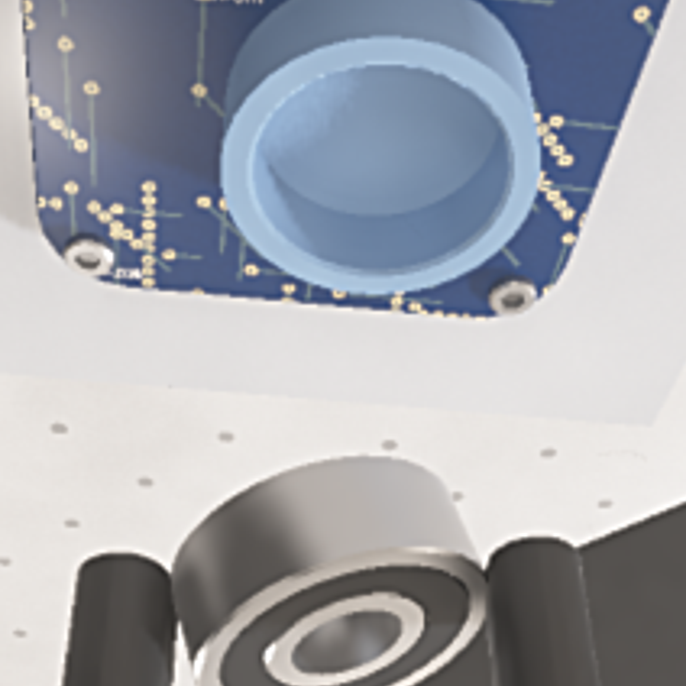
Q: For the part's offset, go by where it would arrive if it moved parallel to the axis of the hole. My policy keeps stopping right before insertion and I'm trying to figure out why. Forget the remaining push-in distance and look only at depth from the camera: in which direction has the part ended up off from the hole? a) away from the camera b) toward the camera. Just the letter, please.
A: a

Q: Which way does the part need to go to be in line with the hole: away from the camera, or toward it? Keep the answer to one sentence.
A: It needs to go toward the camera.

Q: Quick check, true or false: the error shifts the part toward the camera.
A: False

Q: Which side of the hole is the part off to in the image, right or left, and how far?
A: Left, 7 mm

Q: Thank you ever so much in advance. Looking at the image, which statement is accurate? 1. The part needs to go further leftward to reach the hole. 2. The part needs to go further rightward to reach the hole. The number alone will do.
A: 2

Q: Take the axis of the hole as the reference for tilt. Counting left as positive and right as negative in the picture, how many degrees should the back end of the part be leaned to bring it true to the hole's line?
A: 17°

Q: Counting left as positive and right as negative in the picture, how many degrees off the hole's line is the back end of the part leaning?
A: -17°

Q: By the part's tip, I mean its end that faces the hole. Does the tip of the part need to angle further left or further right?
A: Further right
